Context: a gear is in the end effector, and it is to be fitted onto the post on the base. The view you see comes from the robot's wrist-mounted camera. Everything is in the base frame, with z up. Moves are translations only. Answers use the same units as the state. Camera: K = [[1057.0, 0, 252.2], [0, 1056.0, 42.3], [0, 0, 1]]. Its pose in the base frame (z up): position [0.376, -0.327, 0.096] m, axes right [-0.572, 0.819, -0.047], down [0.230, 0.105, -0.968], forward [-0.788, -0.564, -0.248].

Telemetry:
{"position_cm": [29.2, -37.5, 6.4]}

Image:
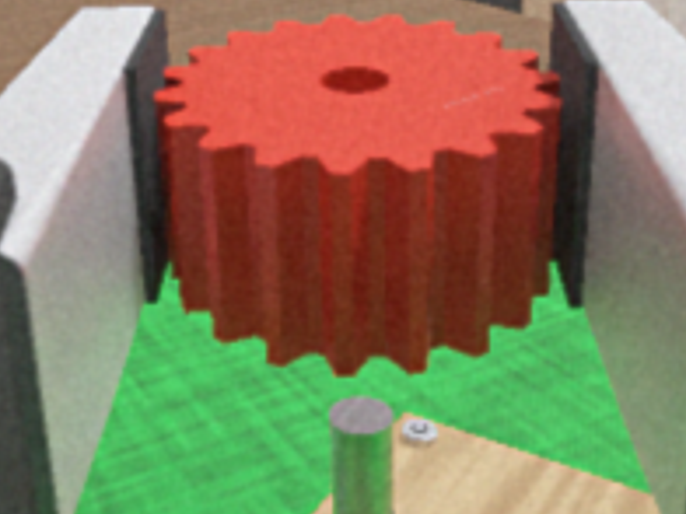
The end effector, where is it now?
[29.2, -37.5, 6.4]
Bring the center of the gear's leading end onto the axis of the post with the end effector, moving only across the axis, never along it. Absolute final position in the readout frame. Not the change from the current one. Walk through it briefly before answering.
Now at [29.2, -37.5, 6.4]
Move by [0.1, 0.1, 0.0]
x: 29.2 + 0.1 = 29.3
y: -37.5 + 0.1 = -37.4
z: 6.4 + 0.0 = 6.4
=> [29.3, -37.4, 6.4]
